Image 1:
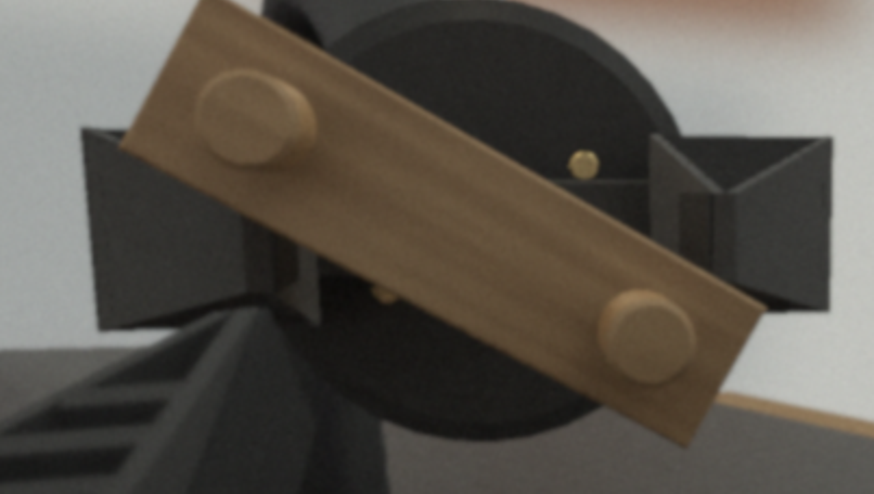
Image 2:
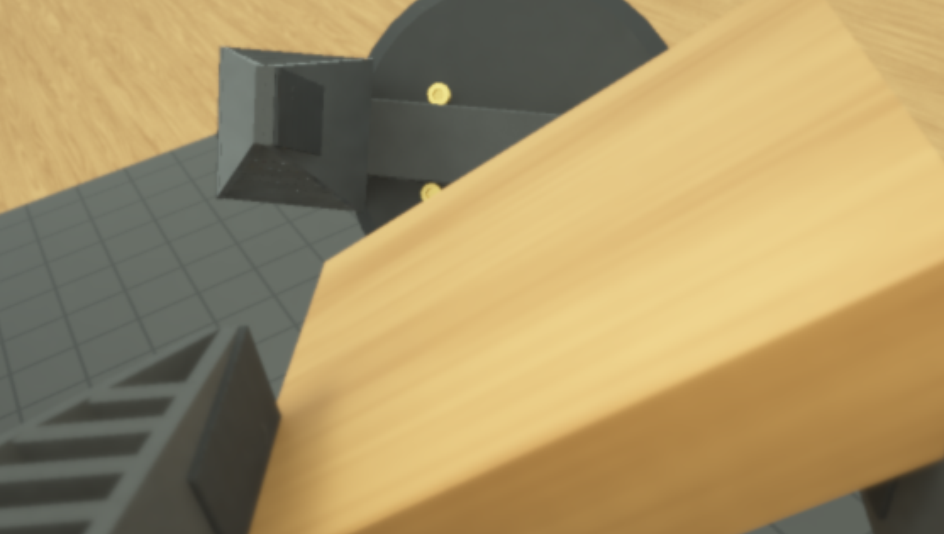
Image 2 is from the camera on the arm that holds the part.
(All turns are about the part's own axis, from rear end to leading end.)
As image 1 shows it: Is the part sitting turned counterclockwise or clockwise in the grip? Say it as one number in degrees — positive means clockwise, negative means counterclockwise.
30

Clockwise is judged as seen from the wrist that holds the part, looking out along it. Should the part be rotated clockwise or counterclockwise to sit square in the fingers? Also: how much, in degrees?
30° clockwise

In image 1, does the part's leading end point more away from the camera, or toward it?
toward

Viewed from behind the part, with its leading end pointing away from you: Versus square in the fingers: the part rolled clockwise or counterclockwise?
counterclockwise
